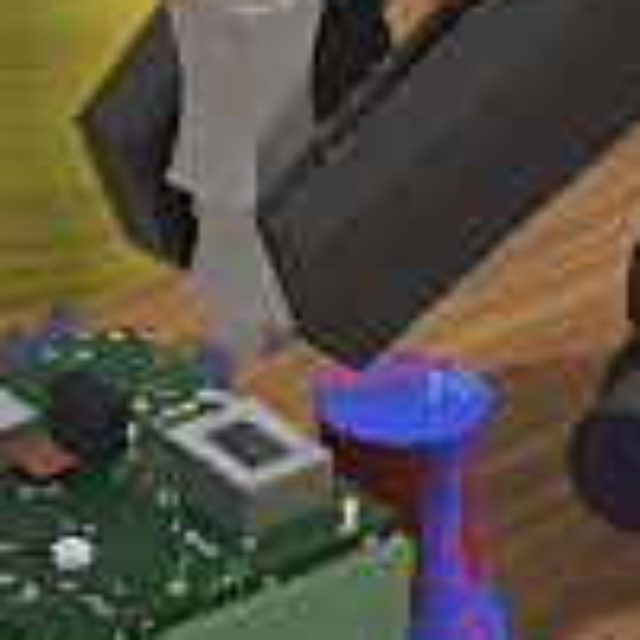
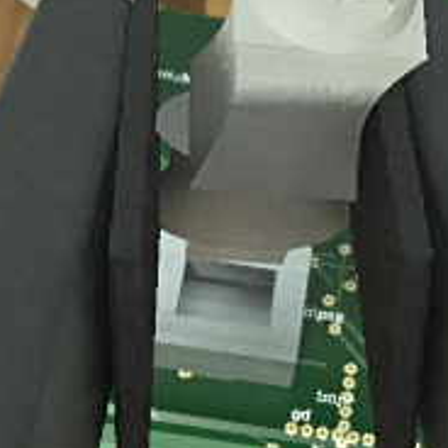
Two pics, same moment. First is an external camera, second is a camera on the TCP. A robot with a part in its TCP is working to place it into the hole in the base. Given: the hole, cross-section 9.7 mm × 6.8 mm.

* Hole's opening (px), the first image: [248, 443]
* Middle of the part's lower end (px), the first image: [254, 343]
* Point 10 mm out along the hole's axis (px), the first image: [251, 370]
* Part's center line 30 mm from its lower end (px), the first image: [247, 99]
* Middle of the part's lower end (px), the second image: [233, 232]
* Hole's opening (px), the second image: [227, 292]
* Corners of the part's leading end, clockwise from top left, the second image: [188, 200], [278, 207], [279, 264], [187, 258]
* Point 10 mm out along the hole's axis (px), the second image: [232, 248]
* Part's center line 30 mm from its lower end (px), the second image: [293, 72]
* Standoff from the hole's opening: 1.35 cm
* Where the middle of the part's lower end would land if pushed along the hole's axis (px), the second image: [226, 292]
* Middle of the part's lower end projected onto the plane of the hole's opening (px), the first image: [249, 443]
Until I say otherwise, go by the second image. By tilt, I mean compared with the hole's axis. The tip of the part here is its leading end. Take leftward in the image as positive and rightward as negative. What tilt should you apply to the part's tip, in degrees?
-6°
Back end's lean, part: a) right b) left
a
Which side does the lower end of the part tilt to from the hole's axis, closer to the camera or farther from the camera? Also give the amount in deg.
0°
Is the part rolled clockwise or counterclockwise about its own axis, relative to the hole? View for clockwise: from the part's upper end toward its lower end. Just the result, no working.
Counterclockwise
